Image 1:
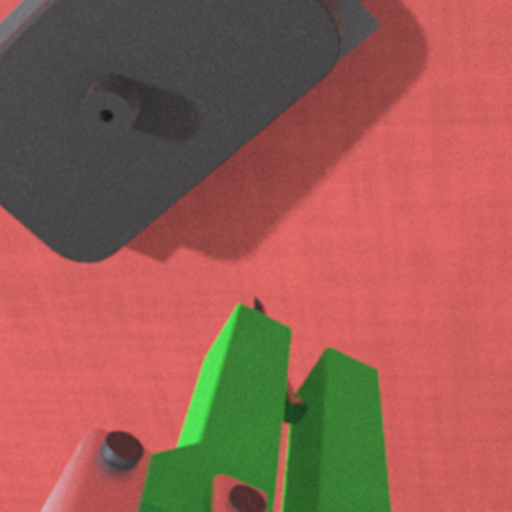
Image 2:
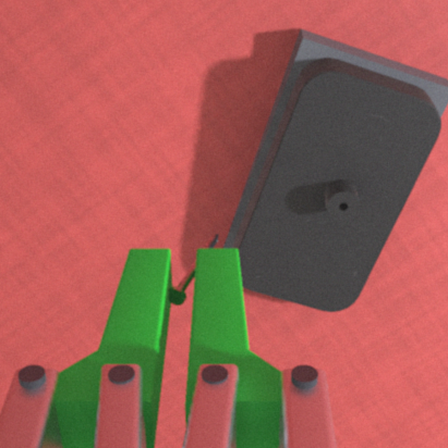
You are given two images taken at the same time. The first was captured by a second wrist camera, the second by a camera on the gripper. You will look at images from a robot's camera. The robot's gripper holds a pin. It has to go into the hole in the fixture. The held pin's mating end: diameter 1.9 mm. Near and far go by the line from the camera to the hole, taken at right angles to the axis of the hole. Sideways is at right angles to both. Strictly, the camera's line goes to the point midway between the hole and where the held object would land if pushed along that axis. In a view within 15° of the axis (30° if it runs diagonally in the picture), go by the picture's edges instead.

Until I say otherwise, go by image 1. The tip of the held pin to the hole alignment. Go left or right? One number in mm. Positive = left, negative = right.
31
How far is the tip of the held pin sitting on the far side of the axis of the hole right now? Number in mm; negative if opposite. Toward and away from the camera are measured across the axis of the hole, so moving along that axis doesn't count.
10
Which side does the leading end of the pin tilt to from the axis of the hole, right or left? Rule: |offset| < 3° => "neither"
Left
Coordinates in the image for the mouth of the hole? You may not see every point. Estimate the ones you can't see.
(106, 116)
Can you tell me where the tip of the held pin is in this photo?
(255, 297)
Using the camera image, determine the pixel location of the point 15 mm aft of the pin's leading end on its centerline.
(276, 359)
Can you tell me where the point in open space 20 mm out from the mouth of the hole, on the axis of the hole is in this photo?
(80, 170)
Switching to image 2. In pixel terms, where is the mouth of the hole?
(343, 206)
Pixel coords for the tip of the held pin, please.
(218, 233)
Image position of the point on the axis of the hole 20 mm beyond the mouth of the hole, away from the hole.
(352, 245)
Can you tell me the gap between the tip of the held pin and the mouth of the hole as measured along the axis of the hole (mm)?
23
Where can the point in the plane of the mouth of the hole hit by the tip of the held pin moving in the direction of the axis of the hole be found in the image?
(219, 190)
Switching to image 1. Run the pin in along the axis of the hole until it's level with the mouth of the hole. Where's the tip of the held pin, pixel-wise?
(267, 227)
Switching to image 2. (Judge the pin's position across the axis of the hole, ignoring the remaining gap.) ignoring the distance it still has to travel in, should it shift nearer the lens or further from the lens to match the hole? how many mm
further from the lens, 9 mm
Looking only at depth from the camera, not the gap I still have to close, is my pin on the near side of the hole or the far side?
It's on the near side.
